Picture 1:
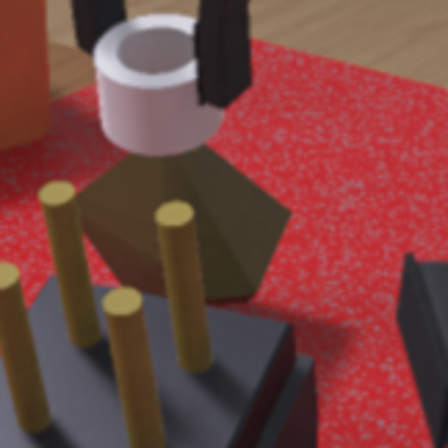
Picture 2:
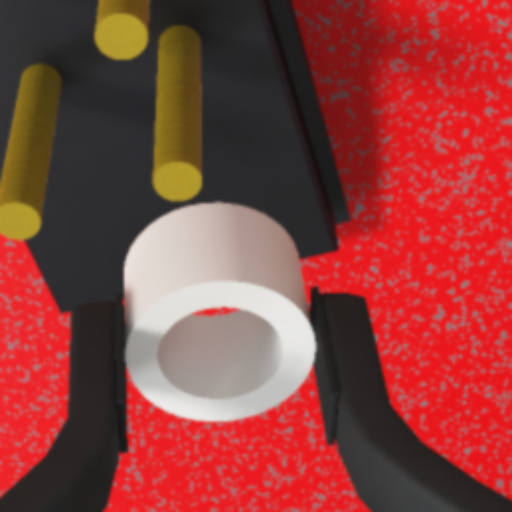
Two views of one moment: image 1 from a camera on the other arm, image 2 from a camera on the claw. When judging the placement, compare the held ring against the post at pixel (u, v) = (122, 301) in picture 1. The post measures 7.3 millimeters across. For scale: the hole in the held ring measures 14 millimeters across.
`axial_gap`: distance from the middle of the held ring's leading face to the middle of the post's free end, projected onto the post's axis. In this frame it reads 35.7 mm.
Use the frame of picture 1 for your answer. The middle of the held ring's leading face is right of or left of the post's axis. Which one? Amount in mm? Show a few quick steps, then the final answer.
Leading end at [162, 118], post at [122, 301]
Gap along the axis ≈ 35.7 mm
Pushed straight on, it lands at [184, 271]
Its miss has a component of 66.0 px right
Scale that way ≈ 5.37 px/mm
Offset = 66.0 / 5.37 = 12.3 mm
So: right, 12.3 mm

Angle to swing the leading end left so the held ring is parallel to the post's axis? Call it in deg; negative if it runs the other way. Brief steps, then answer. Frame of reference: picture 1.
Leading end at [162, 118]
10 mm back along its center line: [159, 71]
If it were straight, that would be at [155, 71]
The difference has a component of 3.0 px right
At about 5.89 px/mm, that's 3.0 / 5.89 = 0.5 mm
Its rear end leans asin(0.5 / 10) = 3° that way, so its leading end points left
So: -3

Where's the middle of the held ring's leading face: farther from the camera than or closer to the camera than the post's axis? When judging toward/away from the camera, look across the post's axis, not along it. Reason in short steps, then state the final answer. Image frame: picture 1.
Picture 1: leading end at [162, 118], post at [122, 301]
Picture 2: leading end at [211, 272], post at [177, 181]
Let g be the gap along the axis, d the offset away from picture 1's camera, and s the offset to the right in picture 1
s ≈ 12.3 mm
In picture 1 it looks 30.0 mm out along the axis: 0.74 g + 0.67 d - 0.02 s = 30.0
In picture 2 it looks 10.8 mm out along the axis: 0.59 g - 0.55 d - 0.59 s = 10.8
Solving: g = 35.8 mm, d = 5.6 mm
So: farther
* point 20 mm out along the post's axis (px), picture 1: [107, 218]
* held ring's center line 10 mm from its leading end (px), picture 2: [217, 327]
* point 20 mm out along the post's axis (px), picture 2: [176, 268]
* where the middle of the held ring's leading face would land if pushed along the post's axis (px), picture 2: [208, 109]
